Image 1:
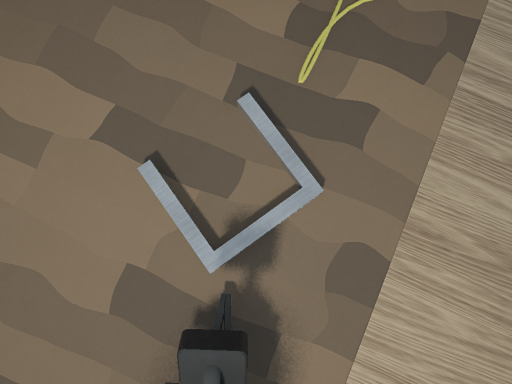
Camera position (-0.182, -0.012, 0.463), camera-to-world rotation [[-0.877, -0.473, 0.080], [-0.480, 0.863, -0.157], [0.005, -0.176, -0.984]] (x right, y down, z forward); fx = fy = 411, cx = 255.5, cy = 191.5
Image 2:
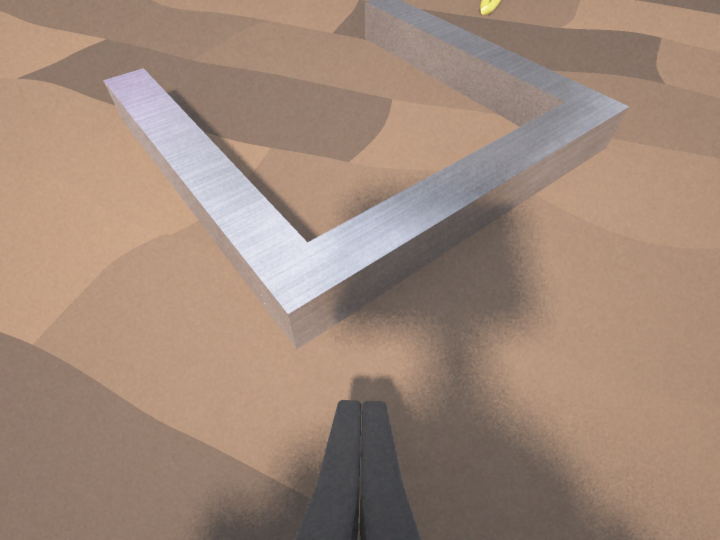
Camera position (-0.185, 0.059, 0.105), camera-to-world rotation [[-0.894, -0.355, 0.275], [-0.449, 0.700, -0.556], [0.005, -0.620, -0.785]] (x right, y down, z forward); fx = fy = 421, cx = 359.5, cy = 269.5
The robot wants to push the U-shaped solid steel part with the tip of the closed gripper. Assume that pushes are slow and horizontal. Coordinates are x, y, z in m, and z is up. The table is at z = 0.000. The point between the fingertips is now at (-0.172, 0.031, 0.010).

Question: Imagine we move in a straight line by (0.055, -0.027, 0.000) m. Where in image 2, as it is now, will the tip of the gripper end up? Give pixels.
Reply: (234, 256)

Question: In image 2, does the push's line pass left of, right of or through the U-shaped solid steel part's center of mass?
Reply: Left of it

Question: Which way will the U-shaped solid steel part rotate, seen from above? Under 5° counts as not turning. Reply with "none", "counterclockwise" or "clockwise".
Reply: clockwise

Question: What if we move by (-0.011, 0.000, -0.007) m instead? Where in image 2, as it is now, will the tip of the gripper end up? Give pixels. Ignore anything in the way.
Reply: (404, 456)

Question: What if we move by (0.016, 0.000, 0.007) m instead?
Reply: (298, 382)

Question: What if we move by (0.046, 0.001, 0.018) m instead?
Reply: (172, 306)
